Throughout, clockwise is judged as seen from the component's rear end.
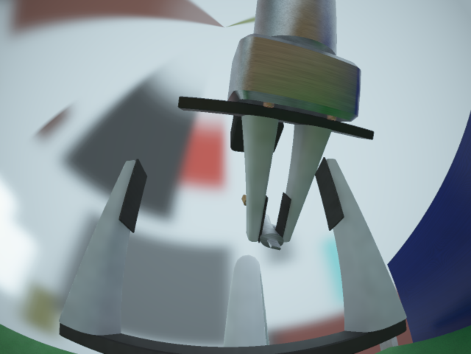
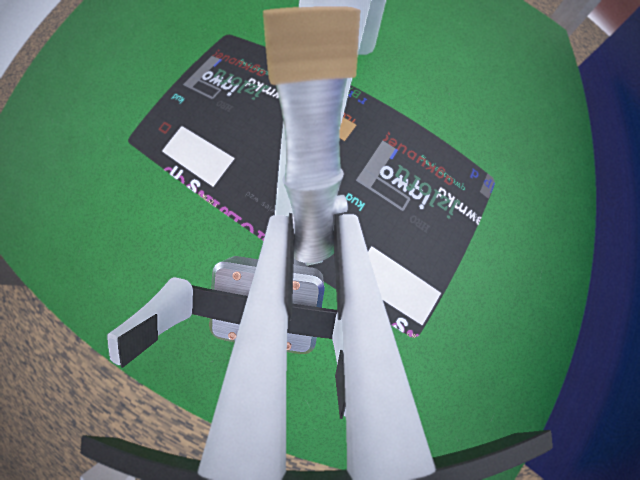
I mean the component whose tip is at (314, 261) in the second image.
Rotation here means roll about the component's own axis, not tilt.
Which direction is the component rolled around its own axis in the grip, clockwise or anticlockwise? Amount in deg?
14 deg anticlockwise

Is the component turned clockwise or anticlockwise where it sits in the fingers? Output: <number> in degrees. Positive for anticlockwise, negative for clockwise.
+14
